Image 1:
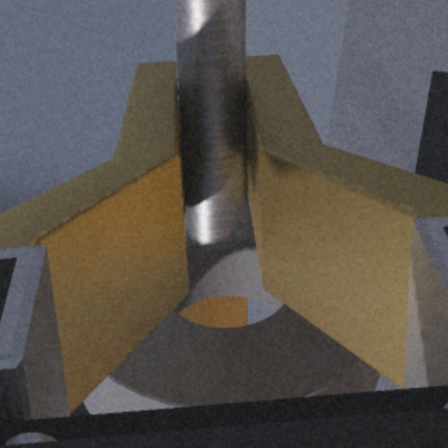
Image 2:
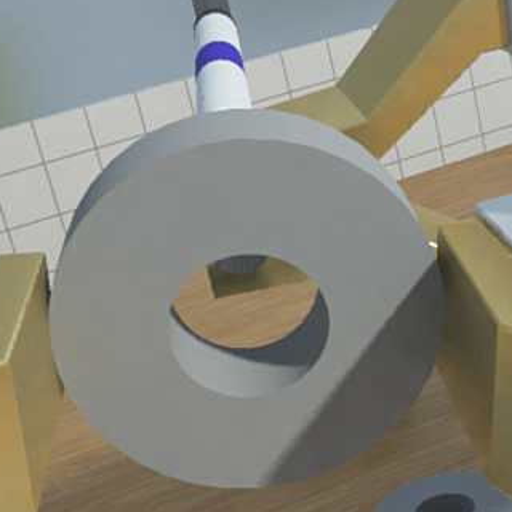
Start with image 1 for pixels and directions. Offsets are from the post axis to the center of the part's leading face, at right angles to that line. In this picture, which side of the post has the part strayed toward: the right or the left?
It has strayed toward the right.
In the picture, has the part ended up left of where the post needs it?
No
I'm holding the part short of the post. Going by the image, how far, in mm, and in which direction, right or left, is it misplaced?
1.4 mm, right
